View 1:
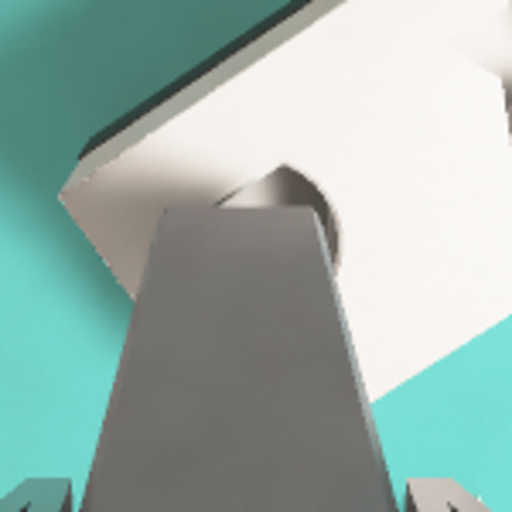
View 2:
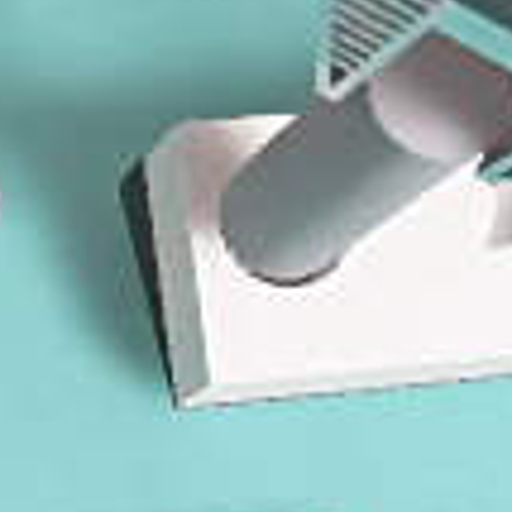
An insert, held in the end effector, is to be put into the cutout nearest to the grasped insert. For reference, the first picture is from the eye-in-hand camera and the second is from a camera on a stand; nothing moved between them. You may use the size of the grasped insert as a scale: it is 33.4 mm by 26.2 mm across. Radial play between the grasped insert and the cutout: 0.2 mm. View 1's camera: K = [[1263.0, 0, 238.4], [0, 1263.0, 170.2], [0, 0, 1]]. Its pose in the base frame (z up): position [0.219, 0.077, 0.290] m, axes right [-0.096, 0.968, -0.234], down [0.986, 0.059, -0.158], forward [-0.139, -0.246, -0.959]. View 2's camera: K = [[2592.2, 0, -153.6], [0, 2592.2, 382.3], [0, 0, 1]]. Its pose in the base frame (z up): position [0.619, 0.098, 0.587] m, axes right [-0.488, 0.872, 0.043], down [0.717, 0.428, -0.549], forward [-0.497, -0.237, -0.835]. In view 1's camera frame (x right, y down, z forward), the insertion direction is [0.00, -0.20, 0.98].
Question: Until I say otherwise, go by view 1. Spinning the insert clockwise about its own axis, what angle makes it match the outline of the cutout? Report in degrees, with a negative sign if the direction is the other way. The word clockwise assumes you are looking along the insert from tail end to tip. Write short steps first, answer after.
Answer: Across its tip, its midline runs from (151, 254) to (326, 254)
Matched to the cutout, that would run from (167, 302) to (311, 206)
So it's rolled about 34° clockwise
So: -34
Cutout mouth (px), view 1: (251, 244)
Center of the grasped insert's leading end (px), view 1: (238, 254)
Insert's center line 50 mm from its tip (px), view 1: (238, 341)
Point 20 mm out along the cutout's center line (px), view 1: (252, 273)
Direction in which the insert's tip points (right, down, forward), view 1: [0.00, -0.20, 0.98]
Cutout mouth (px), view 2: (286, 223)
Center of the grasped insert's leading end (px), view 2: (282, 216)
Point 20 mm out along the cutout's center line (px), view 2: (307, 205)
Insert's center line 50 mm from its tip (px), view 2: (337, 171)
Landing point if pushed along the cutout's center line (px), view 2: (277, 220)
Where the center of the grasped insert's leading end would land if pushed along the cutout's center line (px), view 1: (238, 248)
